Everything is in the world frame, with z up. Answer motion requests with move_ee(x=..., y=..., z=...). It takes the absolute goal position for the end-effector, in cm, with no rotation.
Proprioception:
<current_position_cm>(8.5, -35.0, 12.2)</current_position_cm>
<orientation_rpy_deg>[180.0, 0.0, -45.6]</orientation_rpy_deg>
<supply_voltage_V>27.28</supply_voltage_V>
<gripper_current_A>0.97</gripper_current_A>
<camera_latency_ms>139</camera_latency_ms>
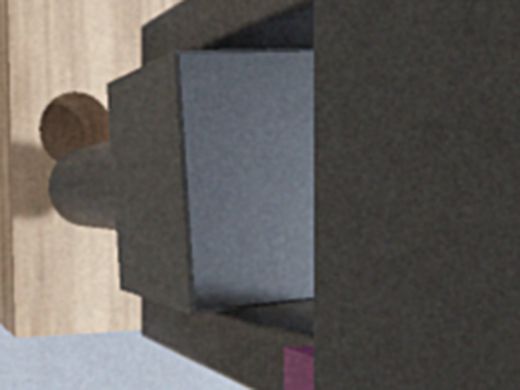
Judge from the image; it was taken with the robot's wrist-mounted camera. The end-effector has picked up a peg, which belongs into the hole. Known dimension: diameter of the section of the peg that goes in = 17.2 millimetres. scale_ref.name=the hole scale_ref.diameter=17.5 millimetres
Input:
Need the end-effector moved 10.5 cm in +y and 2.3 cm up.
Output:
move_ee(x=8.5, y=-24.5, z=14.5)
